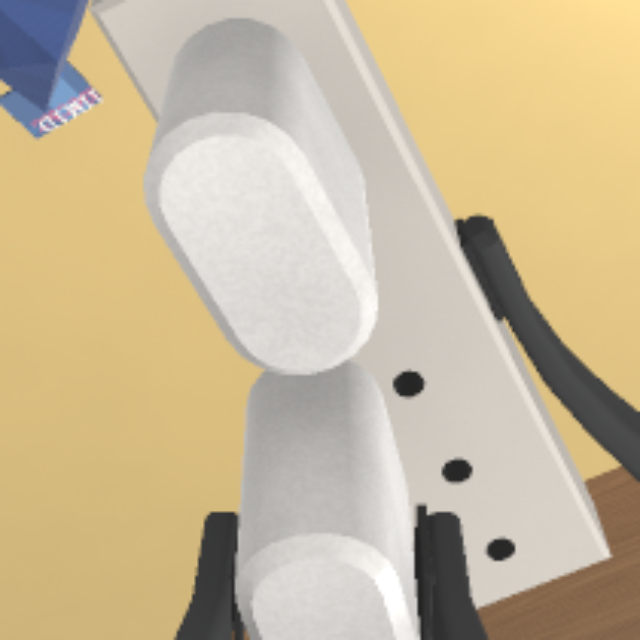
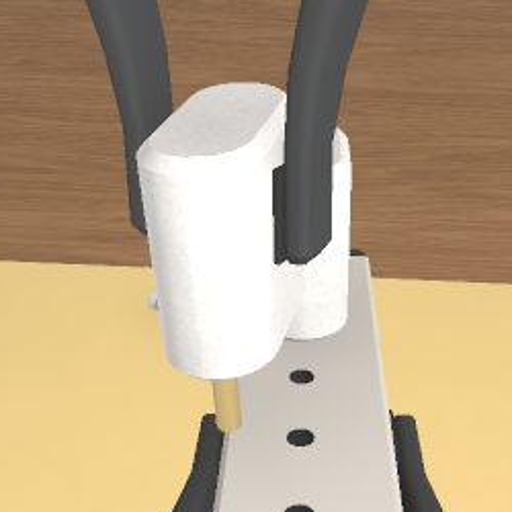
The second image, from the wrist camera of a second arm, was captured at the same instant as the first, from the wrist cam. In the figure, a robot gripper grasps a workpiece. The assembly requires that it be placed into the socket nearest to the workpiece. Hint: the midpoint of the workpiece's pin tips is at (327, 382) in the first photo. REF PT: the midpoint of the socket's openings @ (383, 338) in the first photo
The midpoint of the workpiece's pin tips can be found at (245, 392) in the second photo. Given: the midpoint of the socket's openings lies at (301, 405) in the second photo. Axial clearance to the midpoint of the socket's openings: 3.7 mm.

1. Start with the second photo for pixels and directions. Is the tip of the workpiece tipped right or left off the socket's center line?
Right

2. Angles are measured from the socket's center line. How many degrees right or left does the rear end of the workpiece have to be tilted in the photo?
2° right.

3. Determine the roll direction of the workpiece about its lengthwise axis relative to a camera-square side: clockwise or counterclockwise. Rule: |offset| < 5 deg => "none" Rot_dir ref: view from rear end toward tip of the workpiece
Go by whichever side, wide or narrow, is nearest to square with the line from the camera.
Clockwise

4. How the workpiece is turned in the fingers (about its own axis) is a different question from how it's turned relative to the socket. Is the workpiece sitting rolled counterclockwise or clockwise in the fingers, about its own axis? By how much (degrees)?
Counterclockwise, 14 deg

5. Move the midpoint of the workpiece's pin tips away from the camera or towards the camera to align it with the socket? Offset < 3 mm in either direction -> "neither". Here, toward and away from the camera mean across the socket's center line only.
neither

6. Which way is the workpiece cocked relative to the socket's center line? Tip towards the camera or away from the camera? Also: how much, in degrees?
Away, 3 deg

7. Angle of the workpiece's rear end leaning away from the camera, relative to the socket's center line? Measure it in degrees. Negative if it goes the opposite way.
-3

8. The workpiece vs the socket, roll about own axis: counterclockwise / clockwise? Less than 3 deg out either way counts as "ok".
Clockwise

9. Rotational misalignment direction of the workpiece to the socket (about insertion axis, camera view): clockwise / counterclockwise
clockwise
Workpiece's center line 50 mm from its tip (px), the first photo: (334, 633)
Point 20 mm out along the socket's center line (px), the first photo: (392, 412)
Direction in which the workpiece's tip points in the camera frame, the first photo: [-0.04, -0.54, 0.84]
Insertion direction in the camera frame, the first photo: [-0.05, -0.48, 0.88]
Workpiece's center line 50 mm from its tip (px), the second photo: (222, 136)
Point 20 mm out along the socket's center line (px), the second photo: (301, 312)
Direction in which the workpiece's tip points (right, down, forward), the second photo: [0.04, 0.86, 0.51]
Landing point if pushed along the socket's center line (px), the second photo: (245, 408)
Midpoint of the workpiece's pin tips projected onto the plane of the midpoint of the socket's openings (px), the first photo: (327, 369)

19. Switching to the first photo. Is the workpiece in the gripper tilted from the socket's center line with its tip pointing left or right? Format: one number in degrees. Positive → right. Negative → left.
1

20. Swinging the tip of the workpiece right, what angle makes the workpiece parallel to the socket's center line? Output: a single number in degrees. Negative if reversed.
-1
